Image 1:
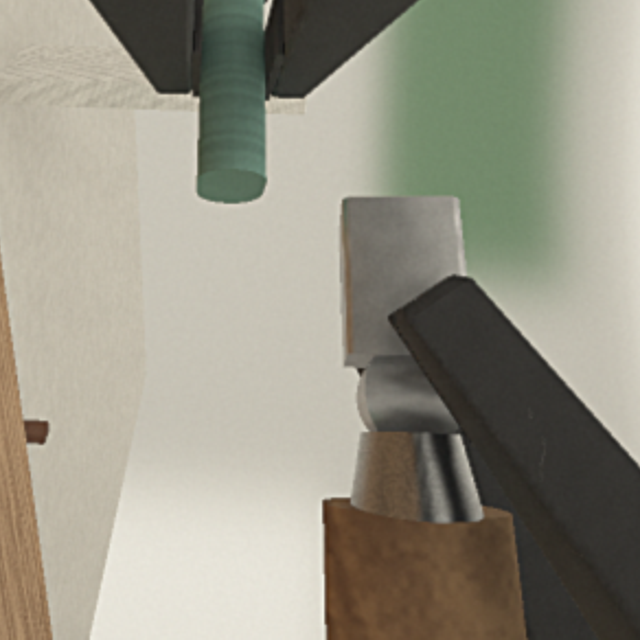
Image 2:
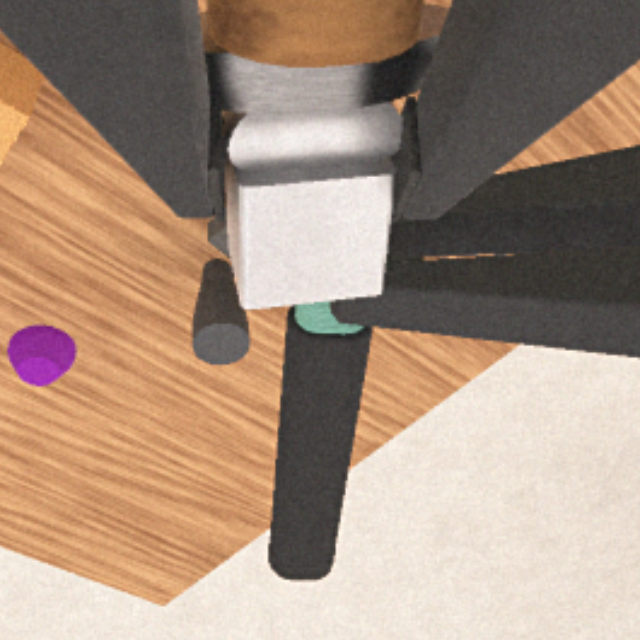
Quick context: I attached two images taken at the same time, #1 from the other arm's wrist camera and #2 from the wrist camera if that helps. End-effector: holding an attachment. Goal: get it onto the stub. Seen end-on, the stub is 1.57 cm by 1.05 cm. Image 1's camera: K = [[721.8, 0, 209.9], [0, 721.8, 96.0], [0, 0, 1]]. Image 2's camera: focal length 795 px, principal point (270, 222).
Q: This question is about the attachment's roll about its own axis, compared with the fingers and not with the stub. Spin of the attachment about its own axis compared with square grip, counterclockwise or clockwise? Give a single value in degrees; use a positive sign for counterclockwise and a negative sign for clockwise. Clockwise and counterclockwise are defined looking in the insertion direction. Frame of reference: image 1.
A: +10

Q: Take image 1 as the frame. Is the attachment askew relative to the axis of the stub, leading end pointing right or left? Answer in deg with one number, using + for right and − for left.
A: +1

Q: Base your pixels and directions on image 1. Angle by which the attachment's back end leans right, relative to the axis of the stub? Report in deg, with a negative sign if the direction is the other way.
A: -1

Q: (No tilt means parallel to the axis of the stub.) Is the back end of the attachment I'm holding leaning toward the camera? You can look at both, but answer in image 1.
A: No.

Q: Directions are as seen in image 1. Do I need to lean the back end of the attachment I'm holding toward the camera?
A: Yes.

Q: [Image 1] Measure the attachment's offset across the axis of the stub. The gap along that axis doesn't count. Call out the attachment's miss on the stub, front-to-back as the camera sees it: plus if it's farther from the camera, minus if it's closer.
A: +14.5 mm

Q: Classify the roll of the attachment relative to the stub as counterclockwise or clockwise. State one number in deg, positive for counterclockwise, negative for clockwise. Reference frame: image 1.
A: +10

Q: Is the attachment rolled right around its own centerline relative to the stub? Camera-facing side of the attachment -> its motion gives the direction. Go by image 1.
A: No

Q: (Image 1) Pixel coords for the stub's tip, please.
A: (230, 187)

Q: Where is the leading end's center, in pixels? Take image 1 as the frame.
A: (393, 216)

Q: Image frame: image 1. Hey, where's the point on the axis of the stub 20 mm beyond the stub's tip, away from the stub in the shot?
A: (229, 322)

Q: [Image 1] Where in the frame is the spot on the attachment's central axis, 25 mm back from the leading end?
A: (404, 377)

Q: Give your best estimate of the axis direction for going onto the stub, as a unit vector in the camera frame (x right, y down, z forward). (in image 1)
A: [0.02, -0.89, 0.45]

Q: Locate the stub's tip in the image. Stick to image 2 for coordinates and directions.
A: (347, 177)

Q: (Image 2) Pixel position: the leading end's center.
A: (302, 268)

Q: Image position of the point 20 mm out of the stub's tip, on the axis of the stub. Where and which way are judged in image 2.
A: (359, 84)

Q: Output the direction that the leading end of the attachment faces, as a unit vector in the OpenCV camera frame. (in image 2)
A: [-0.01, 0.80, 0.60]

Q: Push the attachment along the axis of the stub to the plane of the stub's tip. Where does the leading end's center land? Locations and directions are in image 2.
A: (302, 271)

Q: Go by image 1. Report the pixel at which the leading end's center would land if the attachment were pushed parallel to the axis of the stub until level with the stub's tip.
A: (392, 212)

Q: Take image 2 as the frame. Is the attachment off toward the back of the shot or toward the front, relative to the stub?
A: Toward the front

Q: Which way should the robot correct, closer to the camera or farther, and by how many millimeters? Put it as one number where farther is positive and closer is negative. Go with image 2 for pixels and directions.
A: +28.6 mm
